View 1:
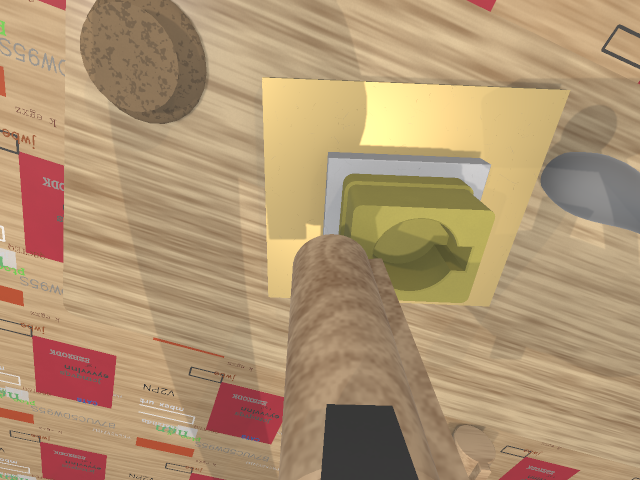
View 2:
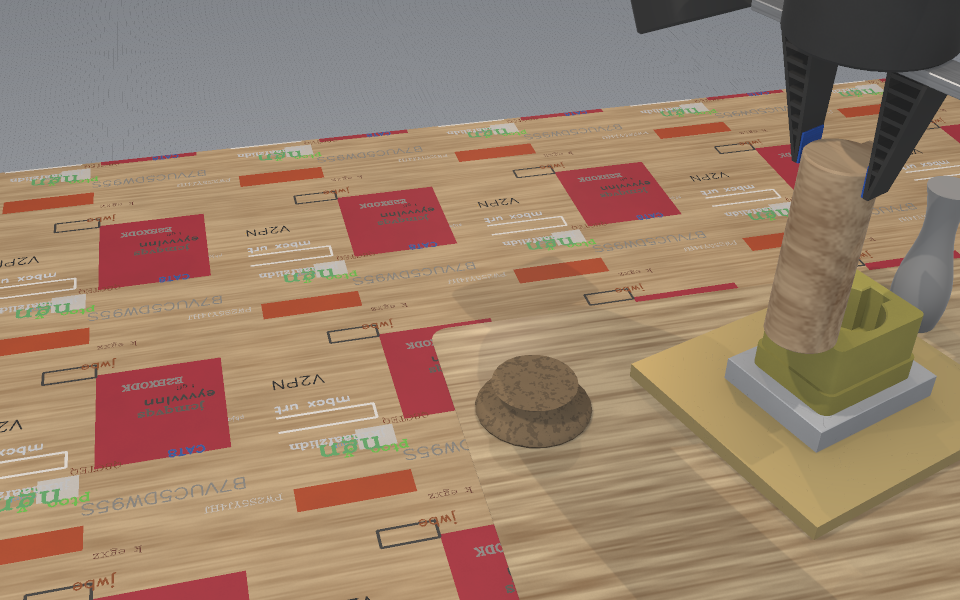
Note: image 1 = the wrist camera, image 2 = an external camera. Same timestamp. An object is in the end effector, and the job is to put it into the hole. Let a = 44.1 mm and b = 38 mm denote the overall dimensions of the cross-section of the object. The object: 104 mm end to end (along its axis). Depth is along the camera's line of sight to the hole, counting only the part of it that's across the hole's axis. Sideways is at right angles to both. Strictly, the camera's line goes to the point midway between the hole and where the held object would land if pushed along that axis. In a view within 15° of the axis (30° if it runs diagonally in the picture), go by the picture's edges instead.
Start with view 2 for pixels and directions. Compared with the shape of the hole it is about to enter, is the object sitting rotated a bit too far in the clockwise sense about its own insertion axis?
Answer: No
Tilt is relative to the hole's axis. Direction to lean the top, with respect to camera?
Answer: Toward the camera.
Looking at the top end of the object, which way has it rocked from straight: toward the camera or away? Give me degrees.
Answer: Away from the camera, 2°
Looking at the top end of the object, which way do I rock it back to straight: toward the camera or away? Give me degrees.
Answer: Toward the camera, 2°
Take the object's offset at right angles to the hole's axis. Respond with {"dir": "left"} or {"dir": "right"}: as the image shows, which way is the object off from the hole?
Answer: {"dir": "left"}
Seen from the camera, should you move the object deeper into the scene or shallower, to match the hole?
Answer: Deeper
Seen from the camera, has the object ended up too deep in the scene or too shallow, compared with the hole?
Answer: Too shallow
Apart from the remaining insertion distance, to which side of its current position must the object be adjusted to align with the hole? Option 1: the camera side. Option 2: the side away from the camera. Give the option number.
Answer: 2
